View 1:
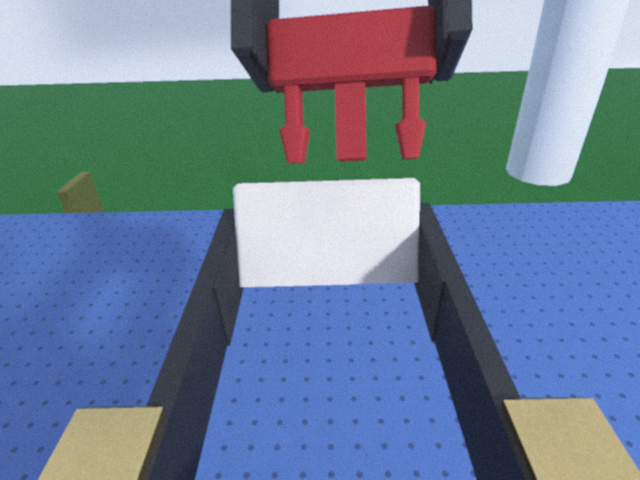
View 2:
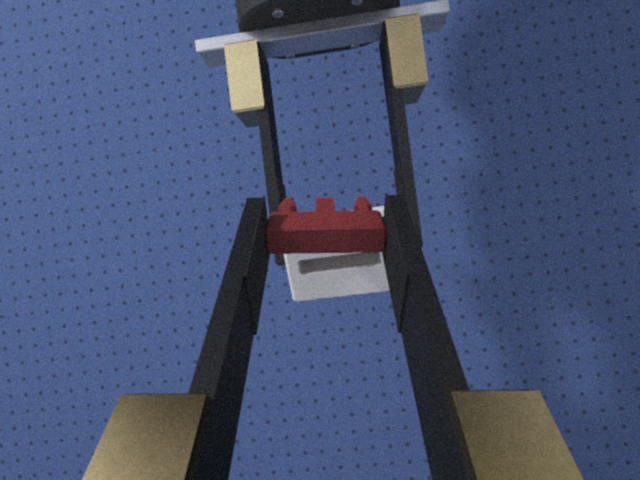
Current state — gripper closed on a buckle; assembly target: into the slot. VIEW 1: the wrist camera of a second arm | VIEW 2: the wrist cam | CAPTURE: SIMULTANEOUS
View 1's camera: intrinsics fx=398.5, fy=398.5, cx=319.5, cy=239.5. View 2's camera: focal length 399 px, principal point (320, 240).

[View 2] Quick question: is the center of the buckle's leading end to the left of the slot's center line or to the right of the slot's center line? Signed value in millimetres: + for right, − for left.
-4.5
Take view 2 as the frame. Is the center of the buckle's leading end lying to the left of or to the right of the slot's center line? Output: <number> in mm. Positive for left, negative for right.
4.5
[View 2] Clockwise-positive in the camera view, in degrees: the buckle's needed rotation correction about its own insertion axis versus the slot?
-7°
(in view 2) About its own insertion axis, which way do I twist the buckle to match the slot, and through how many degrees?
Counterclockwise, through 7 degrees.
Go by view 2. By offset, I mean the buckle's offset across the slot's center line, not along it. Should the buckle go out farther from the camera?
Yes
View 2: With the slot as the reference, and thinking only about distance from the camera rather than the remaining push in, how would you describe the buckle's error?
Closer to the camera than the target
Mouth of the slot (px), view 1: (339, 180)
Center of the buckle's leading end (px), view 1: (351, 160)
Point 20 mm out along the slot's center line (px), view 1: (337, 114)
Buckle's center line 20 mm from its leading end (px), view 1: (350, 74)
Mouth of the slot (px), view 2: (339, 262)
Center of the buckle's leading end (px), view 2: (325, 205)
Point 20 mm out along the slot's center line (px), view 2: (341, 288)
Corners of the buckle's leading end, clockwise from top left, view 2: (284, 197), (365, 196), (365, 212), (285, 214)
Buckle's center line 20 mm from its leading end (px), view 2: (325, 225)
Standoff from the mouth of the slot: 4.6 mm
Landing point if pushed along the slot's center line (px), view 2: (325, 201)
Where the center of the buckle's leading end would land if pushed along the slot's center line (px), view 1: (352, 179)
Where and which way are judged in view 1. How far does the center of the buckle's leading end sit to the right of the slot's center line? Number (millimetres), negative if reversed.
3.7
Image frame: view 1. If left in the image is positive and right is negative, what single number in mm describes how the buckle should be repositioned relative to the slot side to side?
+3.7 mm
